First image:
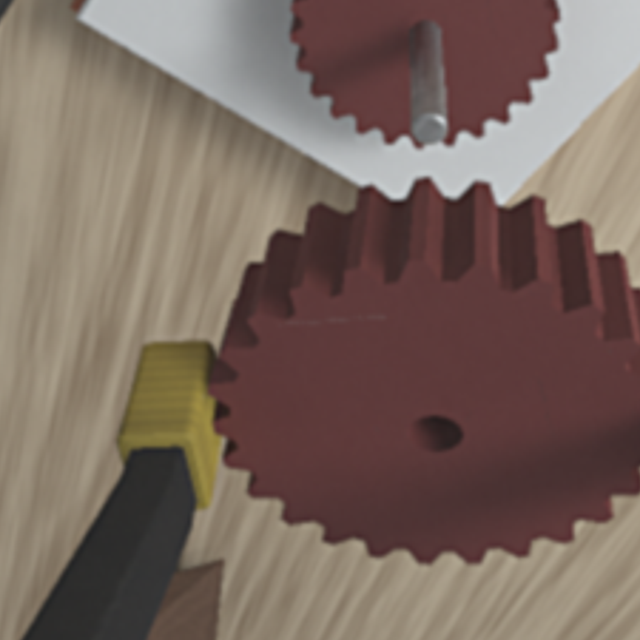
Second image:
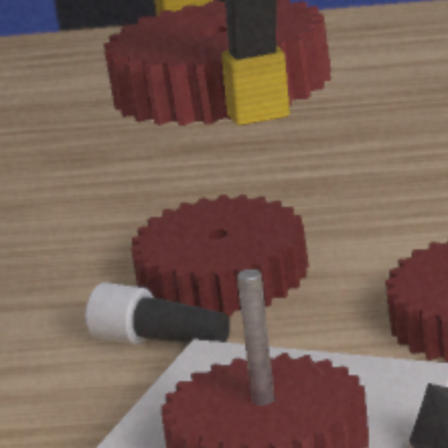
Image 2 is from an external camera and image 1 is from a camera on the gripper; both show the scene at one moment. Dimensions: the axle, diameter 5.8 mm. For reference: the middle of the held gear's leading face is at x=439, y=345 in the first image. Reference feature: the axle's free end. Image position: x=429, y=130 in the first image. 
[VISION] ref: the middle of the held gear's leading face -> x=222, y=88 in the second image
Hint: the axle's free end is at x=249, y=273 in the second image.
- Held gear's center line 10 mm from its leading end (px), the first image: x=436, y=408
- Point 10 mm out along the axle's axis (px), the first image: x=430, y=165
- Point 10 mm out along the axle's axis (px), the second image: x=244, y=235
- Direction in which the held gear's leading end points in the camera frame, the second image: [0.12, 0.87, 0.48]
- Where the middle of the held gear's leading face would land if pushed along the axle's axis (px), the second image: x=243, y=275
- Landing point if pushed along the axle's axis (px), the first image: x=430, y=138
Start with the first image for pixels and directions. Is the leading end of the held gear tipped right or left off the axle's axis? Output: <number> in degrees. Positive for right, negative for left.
4
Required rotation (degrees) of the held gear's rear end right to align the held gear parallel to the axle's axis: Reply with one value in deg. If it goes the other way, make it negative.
4
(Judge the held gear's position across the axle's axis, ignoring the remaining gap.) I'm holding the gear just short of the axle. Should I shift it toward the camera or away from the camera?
I should shift it toward the camera.
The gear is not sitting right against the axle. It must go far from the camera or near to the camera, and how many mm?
Near to the camera, by 1.4 mm.
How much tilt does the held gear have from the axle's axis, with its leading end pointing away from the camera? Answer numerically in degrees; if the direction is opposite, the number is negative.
-2
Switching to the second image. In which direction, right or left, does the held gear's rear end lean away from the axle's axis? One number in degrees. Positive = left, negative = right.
3
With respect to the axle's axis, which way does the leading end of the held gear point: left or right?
Right
